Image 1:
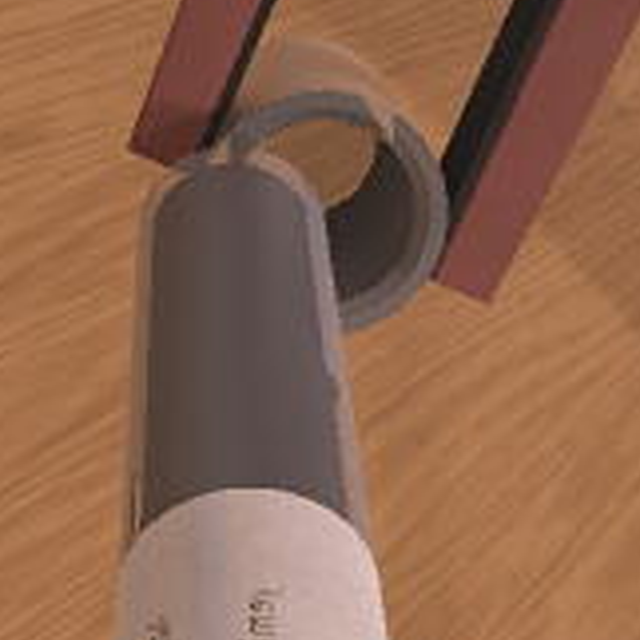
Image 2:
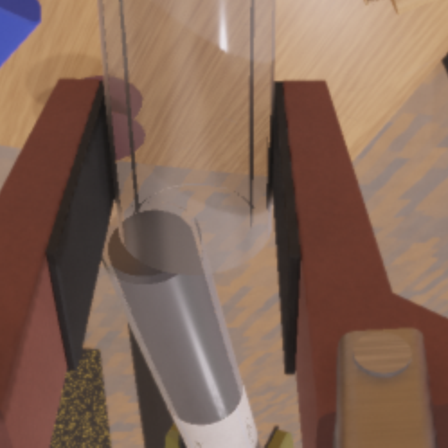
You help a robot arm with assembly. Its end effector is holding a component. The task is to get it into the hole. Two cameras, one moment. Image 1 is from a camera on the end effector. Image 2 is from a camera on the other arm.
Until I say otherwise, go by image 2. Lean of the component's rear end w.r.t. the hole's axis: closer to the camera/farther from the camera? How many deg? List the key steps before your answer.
Leading end at (148, 237)
50 mm back along its center line: (200, 381)
If it were straight, that would be at (168, 428)
The difference has a component of 40.5 px farther from the camera
At about 3.86 px/mm, that's 40.5 / 3.86 = 10.5 mm
Its rear end leans asin(10.5 / 50) = 12° that way, so its leading end points closer to the camera
Answer: 12 deg farther
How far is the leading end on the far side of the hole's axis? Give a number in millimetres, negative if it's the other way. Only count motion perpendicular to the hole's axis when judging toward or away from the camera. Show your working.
Leading end at (148, 237), hole at (195, 223)
Gap along the axis ≈ 5.7 mm
Pushed straight in, it lands at (145, 208)
Its miss has a component of 17.5 px farther from the camera
Scale that way ≈ 4.19 px/mm
Offset = 17.5 / 4.19 = 4.2 mm
Answer: +4.2
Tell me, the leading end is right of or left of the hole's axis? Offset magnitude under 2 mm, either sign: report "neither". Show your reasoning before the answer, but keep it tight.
Leading end at (148, 237), hole at (195, 223)
Gap along the axis ≈ 5.7 mm
Pushed straight in, it lands at (145, 208)
Its miss has a component of 48.1 px left
Scale that way ≈ 6.79 px/mm
Offset = 48.1 / 6.79 = 7.1 mm
Answer: Left
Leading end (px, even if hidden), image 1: (230, 228)
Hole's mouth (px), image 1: (323, 215)
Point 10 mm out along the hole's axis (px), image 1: (328, 235)
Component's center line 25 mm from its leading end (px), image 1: (237, 368)
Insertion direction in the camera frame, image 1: [0.00, -0.24, 0.97]
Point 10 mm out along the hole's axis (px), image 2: (197, 273)
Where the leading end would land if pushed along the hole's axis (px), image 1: (230, 216)
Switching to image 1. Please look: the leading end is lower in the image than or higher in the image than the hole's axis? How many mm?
0.1 mm lower
